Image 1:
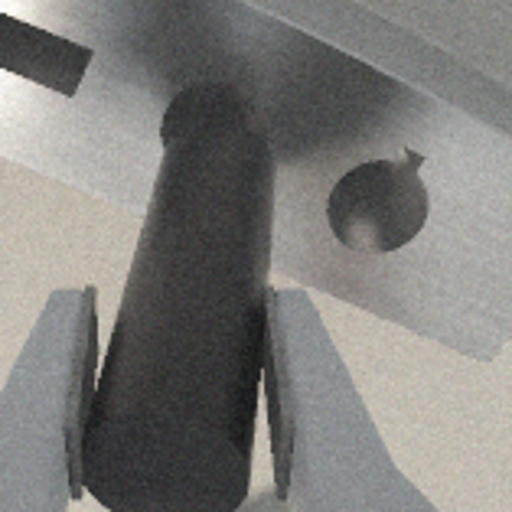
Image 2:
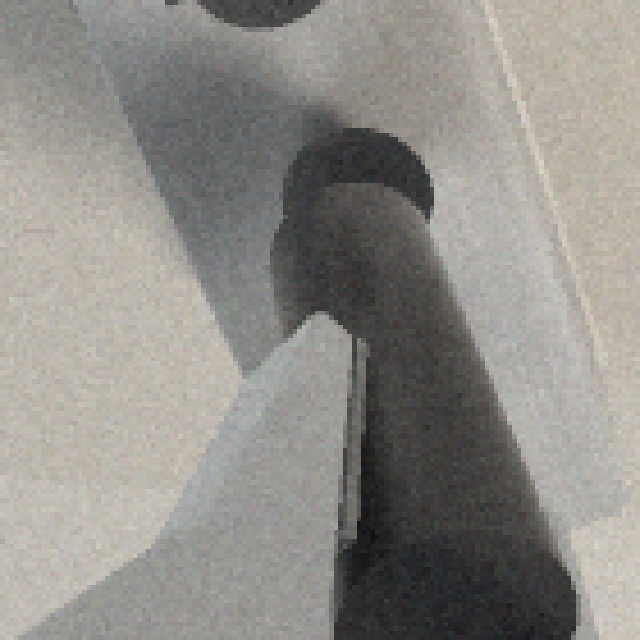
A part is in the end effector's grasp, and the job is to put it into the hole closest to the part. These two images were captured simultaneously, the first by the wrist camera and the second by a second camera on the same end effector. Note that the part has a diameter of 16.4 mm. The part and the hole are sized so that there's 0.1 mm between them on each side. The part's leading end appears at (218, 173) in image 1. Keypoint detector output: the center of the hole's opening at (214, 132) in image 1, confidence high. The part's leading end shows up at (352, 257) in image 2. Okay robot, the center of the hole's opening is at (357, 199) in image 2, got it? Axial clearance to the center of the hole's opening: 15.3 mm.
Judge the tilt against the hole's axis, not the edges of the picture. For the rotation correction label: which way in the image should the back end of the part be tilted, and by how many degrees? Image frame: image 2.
Left, 9.2°
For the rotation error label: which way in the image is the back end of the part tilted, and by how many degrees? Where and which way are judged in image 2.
Right, 9.2°
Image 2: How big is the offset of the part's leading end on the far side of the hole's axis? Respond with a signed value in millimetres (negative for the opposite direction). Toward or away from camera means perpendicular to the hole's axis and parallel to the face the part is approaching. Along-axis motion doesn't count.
0.0
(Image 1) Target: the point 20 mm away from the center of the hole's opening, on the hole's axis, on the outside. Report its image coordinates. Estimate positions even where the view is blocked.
(219, 188)
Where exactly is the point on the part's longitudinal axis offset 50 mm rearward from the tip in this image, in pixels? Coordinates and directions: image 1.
(170, 433)
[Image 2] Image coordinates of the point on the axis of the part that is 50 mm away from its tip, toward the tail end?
(442, 577)
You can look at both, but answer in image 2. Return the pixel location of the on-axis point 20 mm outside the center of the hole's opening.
(350, 278)
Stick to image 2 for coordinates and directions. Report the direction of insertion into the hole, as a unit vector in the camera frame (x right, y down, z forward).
[0.00, -0.55, 0.83]
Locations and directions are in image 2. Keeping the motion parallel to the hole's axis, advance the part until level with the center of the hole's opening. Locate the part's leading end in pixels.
(357, 199)
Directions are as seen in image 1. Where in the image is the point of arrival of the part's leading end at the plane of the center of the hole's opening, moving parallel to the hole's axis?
(214, 132)
